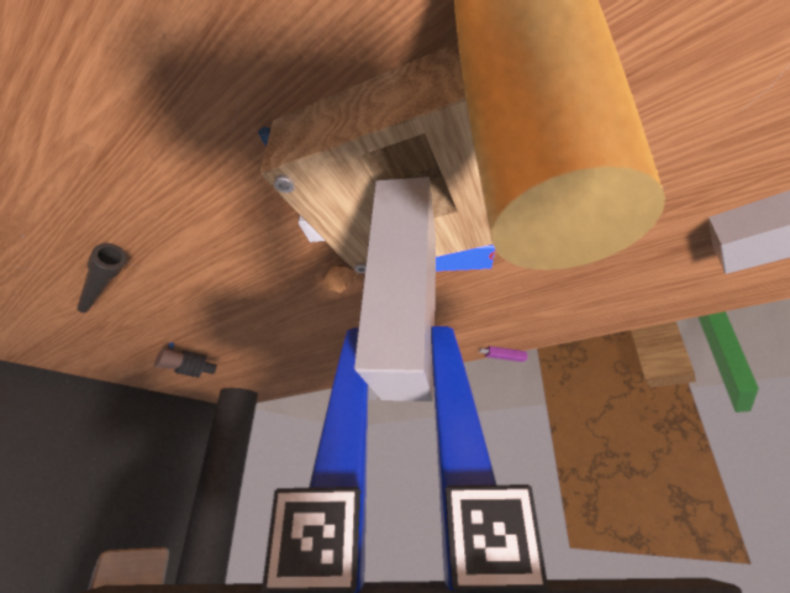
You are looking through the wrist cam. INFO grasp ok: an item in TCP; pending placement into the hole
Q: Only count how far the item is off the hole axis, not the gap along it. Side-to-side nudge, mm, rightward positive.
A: 1 mm
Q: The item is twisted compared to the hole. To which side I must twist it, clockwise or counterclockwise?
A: Counterclockwise
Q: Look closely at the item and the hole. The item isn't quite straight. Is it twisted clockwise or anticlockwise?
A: clockwise
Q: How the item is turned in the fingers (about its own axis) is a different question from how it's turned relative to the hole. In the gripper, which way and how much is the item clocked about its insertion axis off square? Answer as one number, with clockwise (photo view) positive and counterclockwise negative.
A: -8.0°
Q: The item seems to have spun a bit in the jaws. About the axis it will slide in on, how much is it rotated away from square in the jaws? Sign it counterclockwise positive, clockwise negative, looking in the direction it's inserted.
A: 8.0°
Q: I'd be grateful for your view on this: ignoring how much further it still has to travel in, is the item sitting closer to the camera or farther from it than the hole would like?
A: farther
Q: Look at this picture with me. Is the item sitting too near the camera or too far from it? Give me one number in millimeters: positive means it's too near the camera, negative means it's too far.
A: -4 mm
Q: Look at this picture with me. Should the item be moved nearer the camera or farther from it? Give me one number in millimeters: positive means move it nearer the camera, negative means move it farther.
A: +4 mm
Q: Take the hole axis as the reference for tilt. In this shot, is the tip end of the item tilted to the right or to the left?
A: It's tilted to the right.
